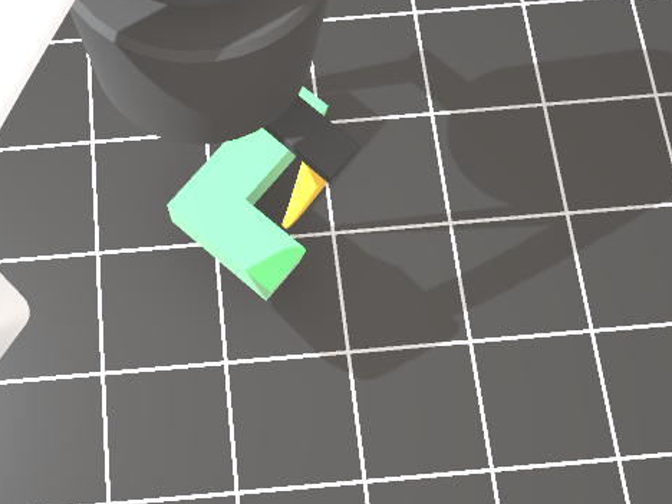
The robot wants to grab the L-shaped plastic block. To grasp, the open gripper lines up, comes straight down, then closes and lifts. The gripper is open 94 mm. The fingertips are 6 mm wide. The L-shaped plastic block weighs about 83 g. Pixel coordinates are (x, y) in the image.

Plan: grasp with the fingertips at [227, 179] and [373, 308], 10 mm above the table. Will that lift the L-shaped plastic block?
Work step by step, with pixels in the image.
Way in: a finger hits the L-shaped plastic block at [227, 160].
Answer: No
